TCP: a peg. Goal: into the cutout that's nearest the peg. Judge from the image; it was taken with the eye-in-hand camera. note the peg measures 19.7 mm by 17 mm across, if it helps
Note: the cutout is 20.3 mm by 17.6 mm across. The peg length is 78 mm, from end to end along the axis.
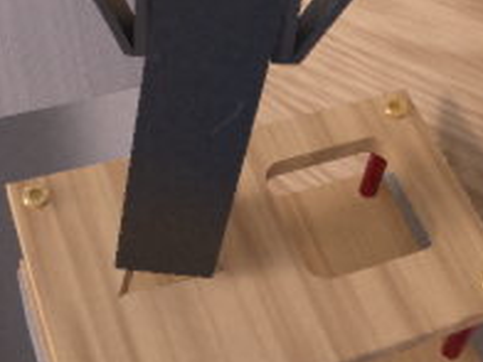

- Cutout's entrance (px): (163,256)
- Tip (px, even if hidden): (163,253)
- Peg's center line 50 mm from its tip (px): (199,78)
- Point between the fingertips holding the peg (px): (212,45)
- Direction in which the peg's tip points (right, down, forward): [-0.15, 0.80, 0.58]
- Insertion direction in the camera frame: [-0.07, 0.73, 0.68]
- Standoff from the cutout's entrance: 1.3 mm
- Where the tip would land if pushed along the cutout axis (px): (163,256)
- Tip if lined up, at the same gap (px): (164,252)
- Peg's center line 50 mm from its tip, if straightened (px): (172,102)
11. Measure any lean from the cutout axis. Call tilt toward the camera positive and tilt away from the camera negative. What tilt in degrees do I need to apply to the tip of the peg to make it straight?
-7°
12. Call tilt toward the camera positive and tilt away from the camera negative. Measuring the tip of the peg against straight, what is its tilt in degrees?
+7°
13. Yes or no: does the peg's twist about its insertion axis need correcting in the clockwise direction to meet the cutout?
No
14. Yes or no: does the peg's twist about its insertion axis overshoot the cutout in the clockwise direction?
Yes
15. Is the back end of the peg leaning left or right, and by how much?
Right, 5°
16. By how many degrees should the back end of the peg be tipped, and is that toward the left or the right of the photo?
5°, toward the left.
